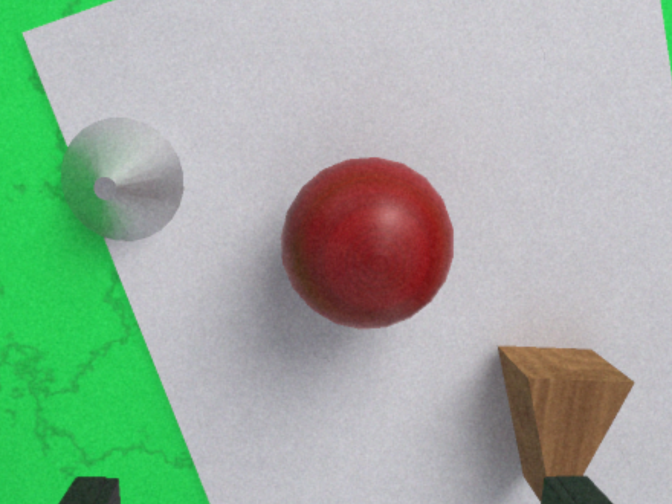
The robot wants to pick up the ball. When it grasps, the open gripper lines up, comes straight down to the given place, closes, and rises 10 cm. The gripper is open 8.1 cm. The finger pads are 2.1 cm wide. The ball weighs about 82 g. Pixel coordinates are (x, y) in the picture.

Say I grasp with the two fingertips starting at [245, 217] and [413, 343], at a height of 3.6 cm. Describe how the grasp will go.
It's held firmly, and lifts cleanly.
